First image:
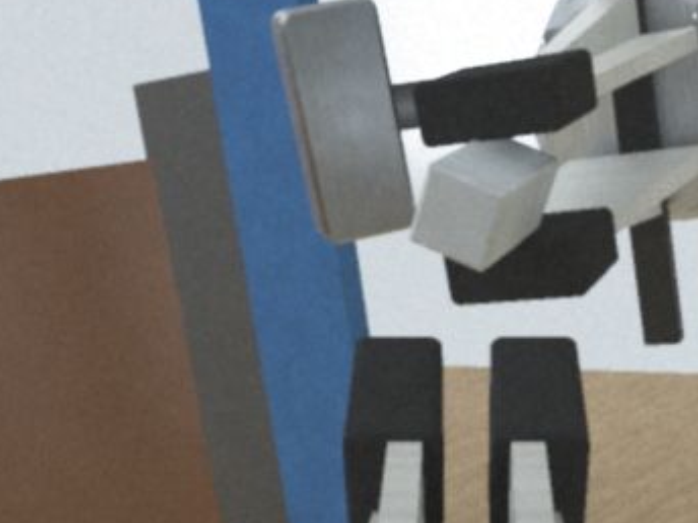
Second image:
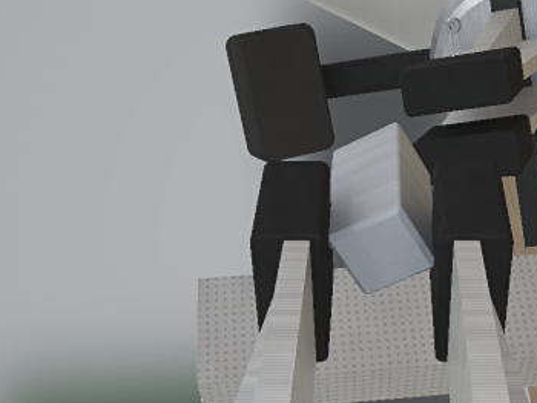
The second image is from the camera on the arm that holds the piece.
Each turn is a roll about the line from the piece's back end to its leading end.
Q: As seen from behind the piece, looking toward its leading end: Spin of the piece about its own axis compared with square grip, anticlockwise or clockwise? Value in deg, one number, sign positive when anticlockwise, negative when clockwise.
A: 28.4
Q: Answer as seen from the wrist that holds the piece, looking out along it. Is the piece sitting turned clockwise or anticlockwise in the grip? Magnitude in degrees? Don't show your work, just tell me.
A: Anticlockwise, 28.4 deg
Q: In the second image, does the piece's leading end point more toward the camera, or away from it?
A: Away
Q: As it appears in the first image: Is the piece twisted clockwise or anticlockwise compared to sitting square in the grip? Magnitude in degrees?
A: Clockwise, 28.4 deg
